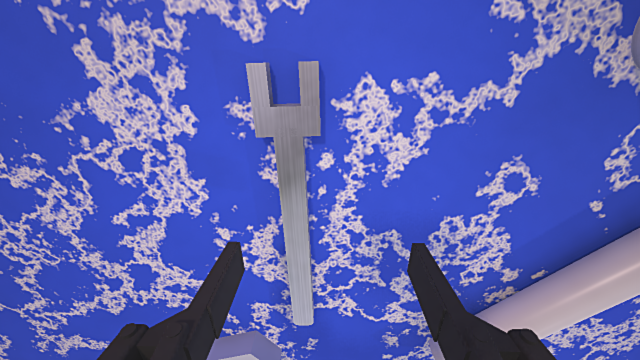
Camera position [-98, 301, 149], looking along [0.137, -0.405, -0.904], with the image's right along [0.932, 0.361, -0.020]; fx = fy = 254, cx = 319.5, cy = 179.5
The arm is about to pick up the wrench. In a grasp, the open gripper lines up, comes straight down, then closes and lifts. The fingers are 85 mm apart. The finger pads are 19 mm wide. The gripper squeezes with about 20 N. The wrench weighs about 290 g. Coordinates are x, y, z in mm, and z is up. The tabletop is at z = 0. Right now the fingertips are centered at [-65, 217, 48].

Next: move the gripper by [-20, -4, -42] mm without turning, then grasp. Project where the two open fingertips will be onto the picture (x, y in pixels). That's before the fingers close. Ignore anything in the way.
[230, 207] and [360, 207]

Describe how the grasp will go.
It's held firmly, and lifts cleanly.

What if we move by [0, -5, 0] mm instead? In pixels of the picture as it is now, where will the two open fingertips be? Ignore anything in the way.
[240, 262] and [404, 263]

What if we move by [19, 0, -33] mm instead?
[287, 229] and [420, 229]
